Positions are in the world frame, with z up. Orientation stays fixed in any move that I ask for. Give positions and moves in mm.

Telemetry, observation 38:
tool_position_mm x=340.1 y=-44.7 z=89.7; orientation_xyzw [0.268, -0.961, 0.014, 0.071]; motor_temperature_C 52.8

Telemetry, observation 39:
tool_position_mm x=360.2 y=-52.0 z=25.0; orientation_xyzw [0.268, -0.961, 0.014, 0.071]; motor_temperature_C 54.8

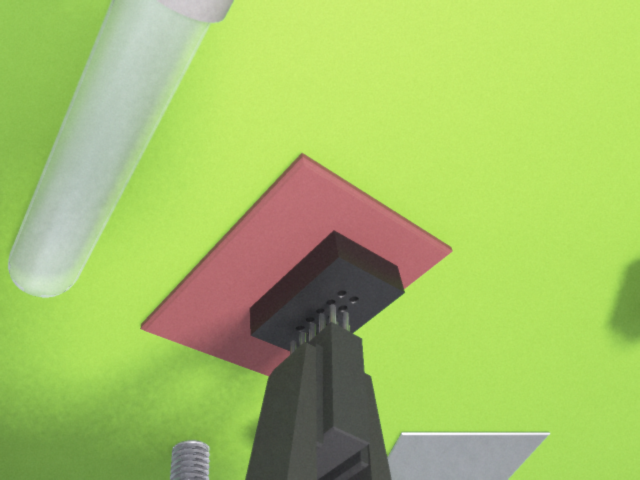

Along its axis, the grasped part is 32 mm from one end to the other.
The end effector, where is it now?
x=360.2 y=-52.0 z=25.0
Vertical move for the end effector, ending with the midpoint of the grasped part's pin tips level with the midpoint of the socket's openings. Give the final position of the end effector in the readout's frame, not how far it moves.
x=360.2 y=-52.0 z=23.0
